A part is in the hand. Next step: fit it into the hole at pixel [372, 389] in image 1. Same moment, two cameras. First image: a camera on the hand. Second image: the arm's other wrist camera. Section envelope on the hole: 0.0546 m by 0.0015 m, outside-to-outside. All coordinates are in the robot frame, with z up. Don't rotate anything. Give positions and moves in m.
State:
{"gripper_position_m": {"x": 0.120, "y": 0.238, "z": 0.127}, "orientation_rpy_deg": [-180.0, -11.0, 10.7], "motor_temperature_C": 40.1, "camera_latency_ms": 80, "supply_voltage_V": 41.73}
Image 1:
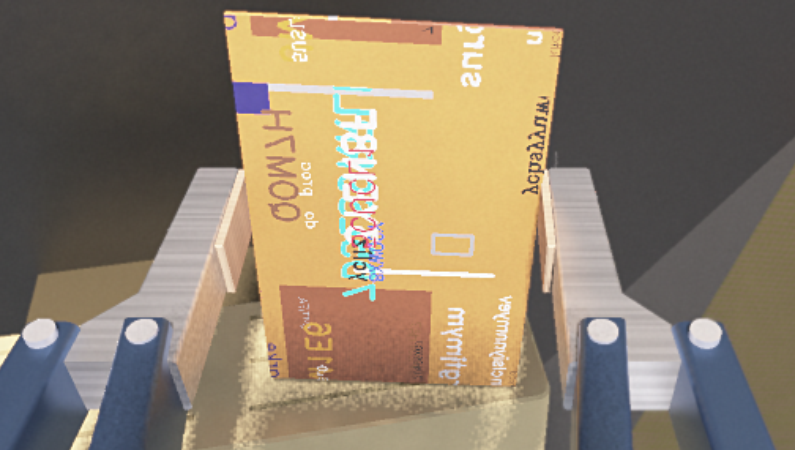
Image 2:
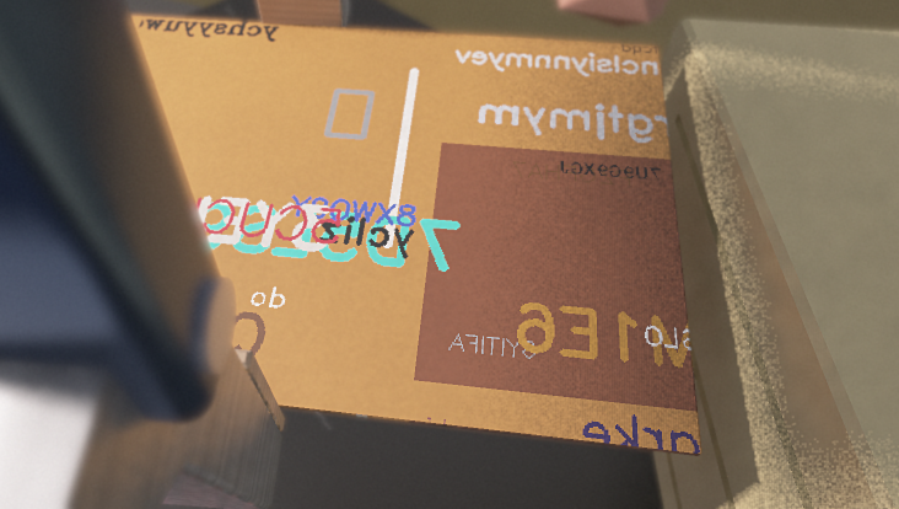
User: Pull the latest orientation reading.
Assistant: [-180.0, -11.0, 10.7]
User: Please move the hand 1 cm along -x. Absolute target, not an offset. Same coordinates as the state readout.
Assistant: {"x": 0.110, "y": 0.238, "z": 0.127}
